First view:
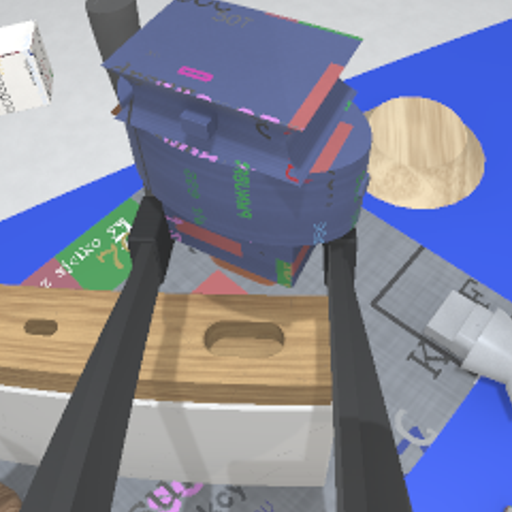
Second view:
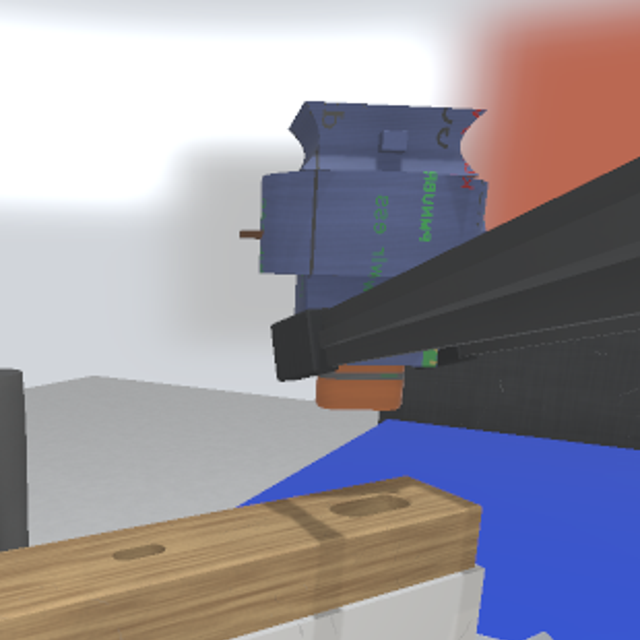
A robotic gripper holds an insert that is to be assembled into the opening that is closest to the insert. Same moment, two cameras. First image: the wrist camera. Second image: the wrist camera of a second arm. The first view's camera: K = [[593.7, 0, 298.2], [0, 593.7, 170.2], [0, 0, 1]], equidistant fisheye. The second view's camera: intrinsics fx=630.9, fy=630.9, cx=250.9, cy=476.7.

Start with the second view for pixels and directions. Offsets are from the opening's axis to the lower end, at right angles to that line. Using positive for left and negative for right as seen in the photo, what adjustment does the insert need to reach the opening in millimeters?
-4 mm
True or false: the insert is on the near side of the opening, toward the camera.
False
